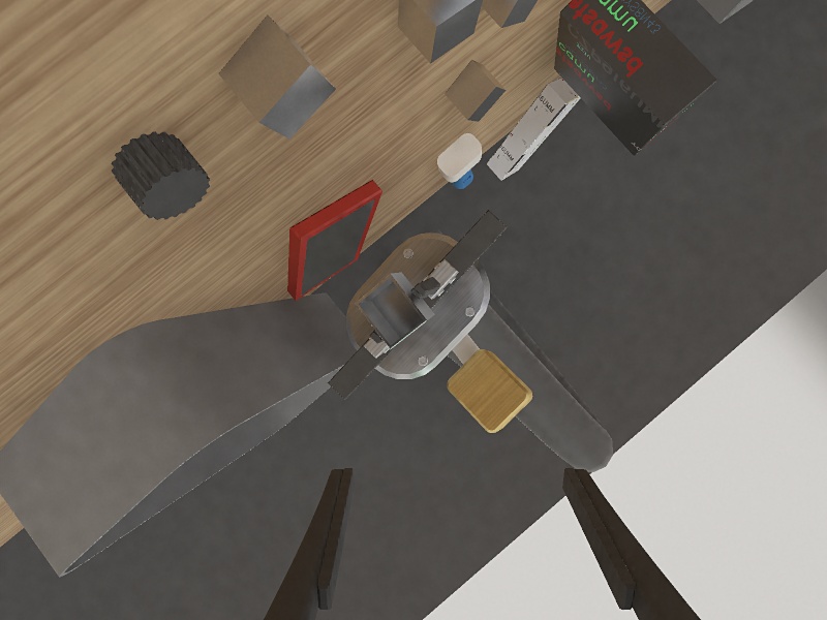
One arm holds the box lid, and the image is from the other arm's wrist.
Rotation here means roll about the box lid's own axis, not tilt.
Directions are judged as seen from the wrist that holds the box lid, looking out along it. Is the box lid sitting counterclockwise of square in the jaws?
yes
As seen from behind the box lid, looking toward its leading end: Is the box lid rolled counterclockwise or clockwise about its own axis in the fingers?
counterclockwise
